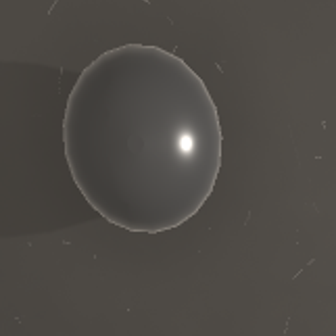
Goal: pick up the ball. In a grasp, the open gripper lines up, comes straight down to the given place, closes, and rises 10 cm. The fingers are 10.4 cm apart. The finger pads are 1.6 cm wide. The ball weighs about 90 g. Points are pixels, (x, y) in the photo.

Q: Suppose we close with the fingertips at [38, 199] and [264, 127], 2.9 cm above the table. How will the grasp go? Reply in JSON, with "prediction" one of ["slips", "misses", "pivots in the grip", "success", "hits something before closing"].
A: {"prediction": "success"}
